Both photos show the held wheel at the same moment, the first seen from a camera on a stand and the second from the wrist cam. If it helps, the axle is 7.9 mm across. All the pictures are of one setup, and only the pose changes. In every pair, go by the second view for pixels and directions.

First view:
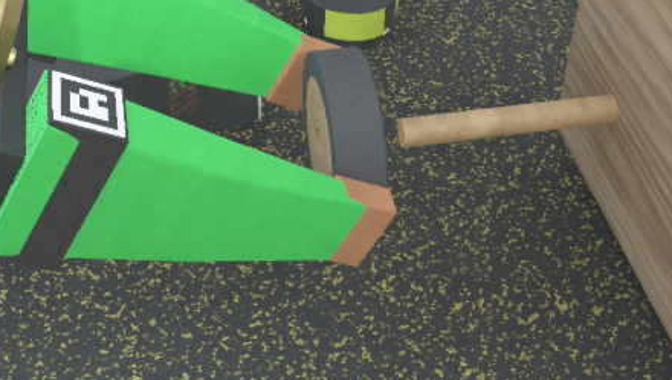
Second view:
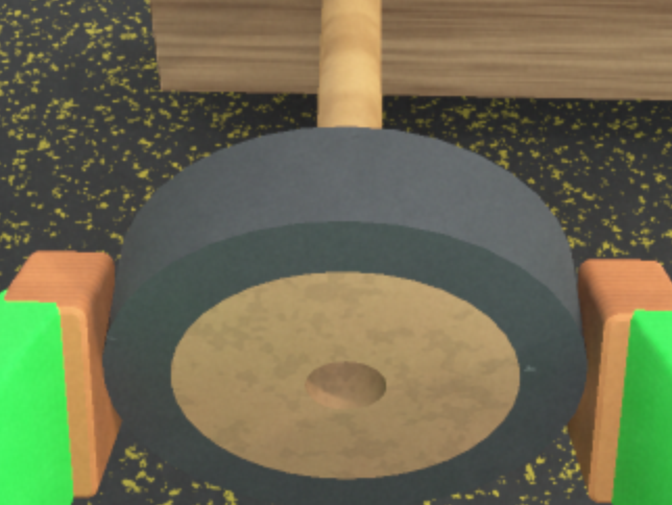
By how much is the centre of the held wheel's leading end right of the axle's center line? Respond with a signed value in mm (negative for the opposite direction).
0
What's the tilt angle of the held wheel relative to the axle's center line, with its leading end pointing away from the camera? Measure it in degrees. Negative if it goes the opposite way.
0

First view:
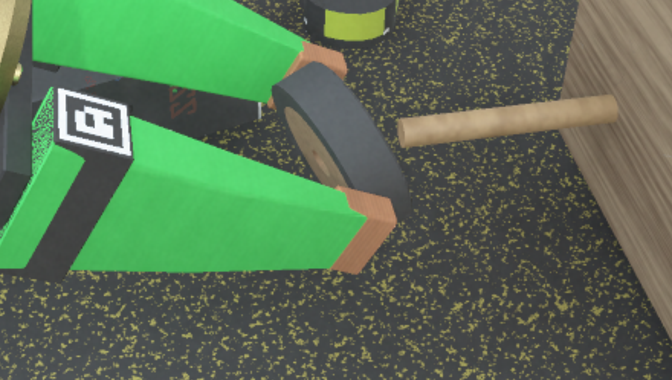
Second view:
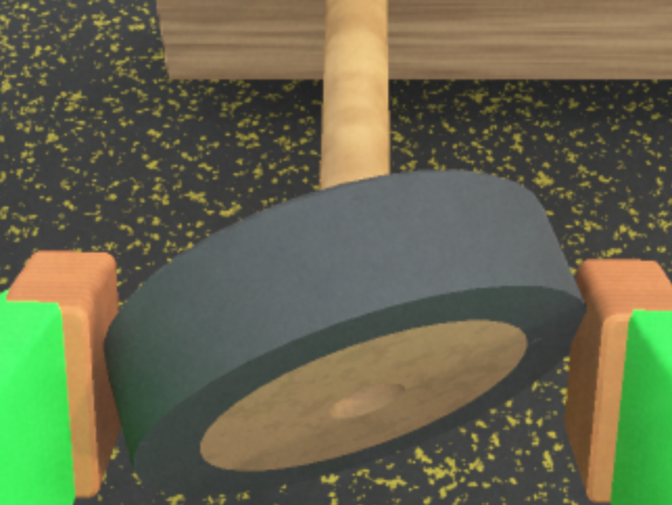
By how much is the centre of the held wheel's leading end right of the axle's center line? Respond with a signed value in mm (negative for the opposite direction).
-3
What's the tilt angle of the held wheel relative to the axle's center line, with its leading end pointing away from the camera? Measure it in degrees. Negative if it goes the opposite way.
-17

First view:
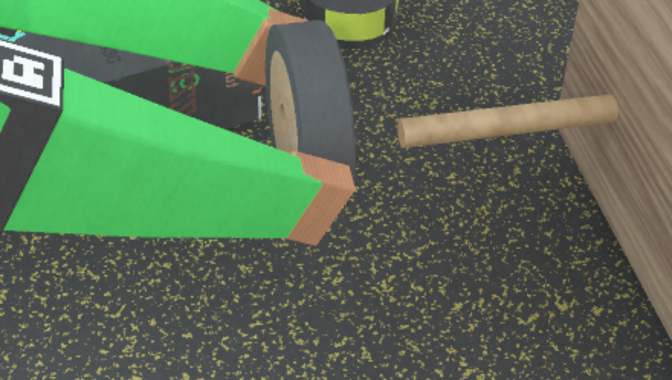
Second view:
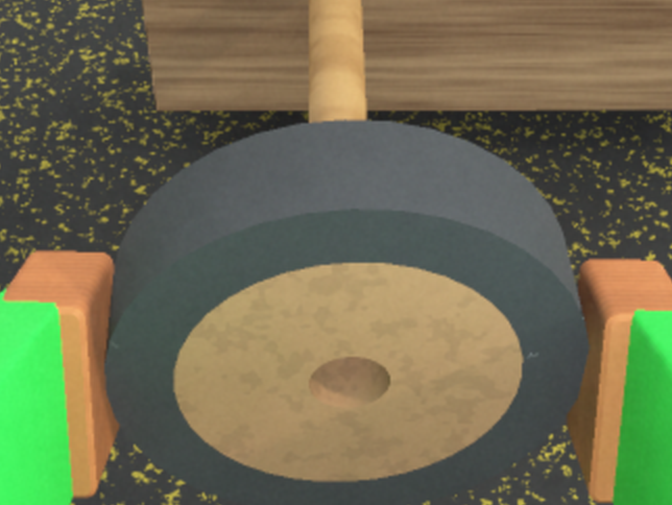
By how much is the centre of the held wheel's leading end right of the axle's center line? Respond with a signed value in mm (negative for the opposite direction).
0
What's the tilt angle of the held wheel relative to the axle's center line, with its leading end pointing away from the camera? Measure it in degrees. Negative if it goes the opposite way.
+1
